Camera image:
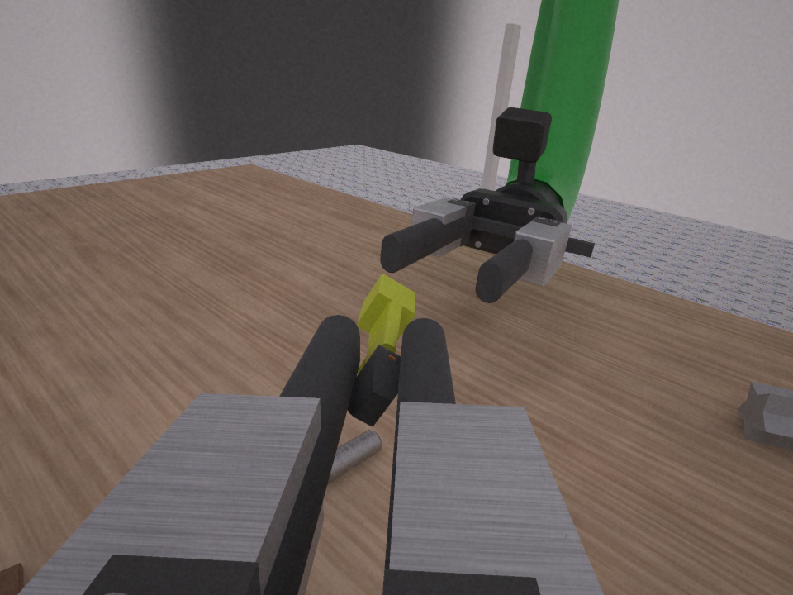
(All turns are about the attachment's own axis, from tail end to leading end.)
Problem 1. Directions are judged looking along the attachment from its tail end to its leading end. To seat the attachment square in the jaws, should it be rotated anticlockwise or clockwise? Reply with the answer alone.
anticlockwise
